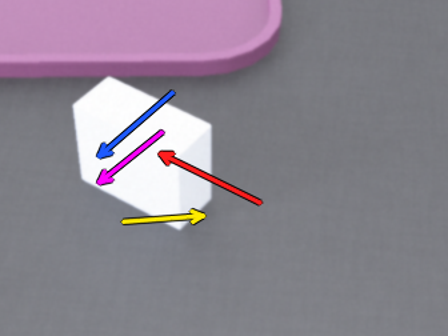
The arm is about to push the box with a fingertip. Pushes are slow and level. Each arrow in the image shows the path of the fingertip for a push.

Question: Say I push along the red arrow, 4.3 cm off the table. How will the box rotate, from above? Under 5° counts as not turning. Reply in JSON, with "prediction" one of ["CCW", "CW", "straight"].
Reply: {"prediction": "CW"}
